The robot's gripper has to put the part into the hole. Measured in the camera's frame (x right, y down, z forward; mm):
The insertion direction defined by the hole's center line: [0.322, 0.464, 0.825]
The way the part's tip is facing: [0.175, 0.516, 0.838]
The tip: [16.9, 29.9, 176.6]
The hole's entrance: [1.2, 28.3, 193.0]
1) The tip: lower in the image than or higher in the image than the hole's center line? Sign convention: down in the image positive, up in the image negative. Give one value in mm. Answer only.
+9.5
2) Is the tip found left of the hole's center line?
No
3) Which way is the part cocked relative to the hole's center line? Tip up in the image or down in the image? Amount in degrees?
Down, 2°
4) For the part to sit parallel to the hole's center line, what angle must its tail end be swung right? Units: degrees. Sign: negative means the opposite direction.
-9
